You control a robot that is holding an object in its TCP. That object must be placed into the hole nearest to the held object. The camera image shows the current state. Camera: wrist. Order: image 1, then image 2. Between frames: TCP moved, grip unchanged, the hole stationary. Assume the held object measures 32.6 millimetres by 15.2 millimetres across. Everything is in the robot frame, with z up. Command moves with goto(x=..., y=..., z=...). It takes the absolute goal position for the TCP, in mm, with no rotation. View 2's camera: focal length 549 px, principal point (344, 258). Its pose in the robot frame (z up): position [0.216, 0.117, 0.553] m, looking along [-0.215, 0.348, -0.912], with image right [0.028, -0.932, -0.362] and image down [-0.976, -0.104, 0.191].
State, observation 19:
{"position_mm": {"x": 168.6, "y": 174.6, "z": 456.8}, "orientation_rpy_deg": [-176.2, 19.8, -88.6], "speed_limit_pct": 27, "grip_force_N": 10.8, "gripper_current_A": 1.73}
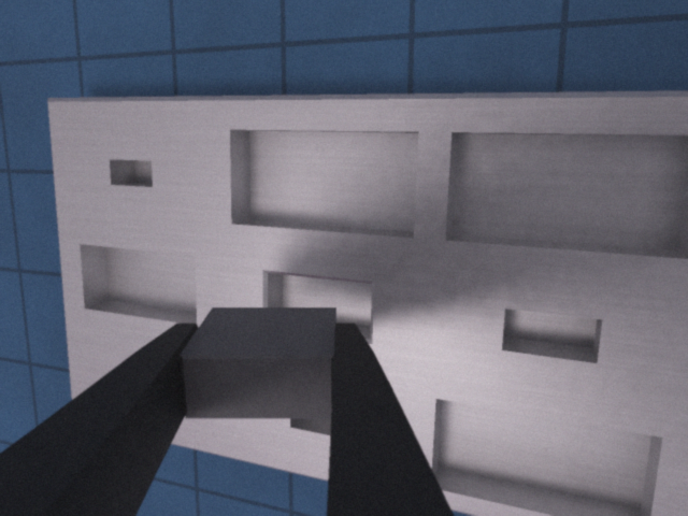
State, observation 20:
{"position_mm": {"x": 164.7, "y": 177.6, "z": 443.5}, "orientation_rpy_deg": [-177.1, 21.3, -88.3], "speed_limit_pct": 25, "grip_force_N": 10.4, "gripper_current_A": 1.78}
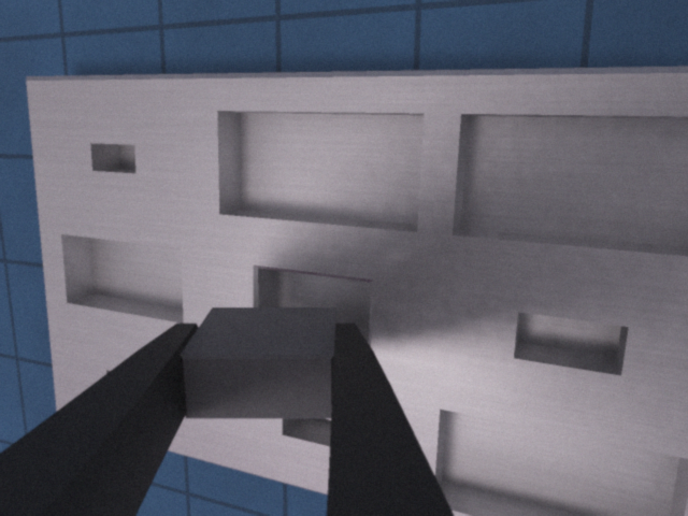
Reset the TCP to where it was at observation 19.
goto(x=168.6, y=174.6, z=456.8)
